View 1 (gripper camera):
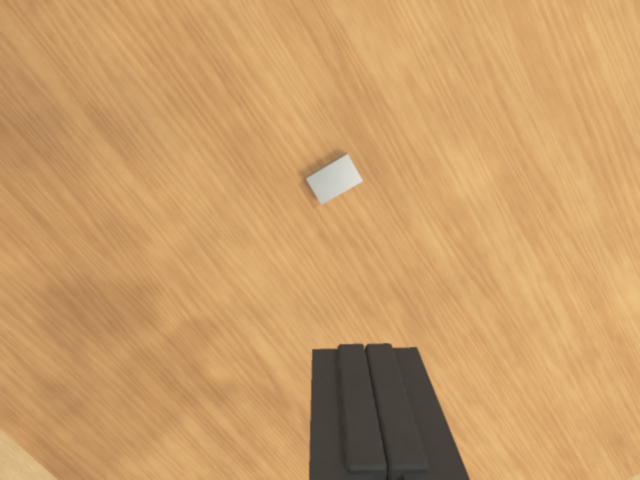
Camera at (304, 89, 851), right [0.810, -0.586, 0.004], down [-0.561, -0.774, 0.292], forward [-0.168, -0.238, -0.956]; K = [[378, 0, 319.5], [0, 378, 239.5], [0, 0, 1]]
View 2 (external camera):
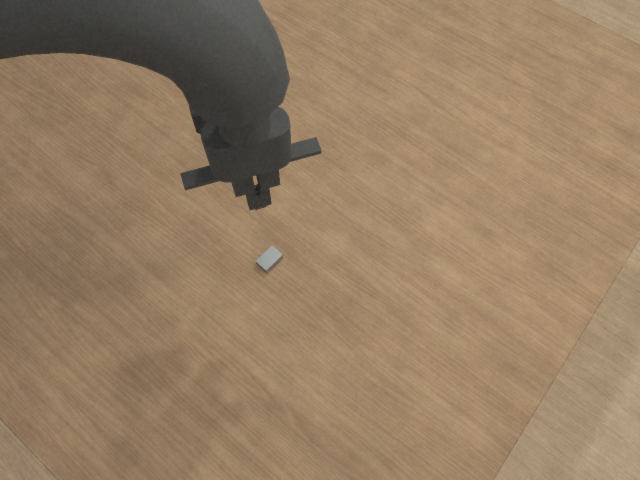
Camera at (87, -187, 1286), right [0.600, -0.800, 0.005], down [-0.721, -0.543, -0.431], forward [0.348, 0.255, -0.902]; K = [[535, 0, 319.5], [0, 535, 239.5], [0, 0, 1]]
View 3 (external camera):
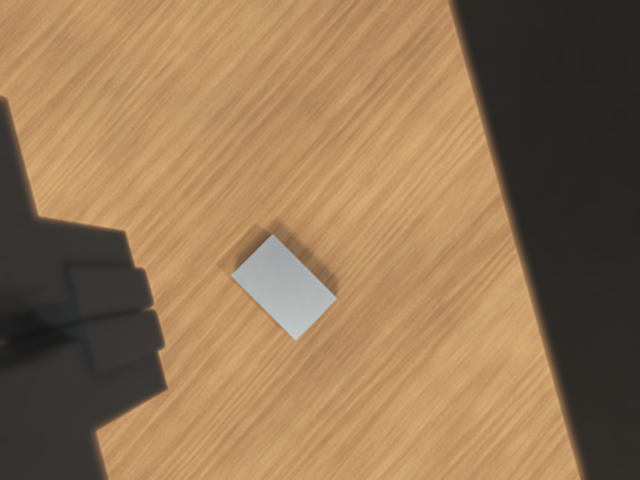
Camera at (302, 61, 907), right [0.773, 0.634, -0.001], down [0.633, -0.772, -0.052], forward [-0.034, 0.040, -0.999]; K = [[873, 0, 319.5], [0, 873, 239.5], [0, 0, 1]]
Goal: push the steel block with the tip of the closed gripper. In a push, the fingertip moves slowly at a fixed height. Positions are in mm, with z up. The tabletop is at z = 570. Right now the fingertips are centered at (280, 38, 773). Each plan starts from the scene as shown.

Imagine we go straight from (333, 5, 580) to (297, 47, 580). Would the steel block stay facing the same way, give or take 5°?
No

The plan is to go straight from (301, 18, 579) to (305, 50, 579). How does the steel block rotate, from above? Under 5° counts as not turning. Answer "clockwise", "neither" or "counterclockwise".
counterclockwise

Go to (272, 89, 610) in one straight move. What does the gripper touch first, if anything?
Nothing

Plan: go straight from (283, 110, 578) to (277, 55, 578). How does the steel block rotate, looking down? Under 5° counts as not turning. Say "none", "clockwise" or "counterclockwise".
counterclockwise

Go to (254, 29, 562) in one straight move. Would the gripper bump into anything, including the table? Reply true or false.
true

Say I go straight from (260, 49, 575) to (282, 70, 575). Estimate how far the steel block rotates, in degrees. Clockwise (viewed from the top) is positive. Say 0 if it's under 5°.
29

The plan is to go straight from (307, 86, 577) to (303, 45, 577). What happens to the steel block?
It slides, and turns clockwise by about 50° (seen from above).

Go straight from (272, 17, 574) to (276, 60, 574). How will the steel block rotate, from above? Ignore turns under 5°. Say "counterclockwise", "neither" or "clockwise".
clockwise

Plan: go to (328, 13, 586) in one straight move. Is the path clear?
Yes
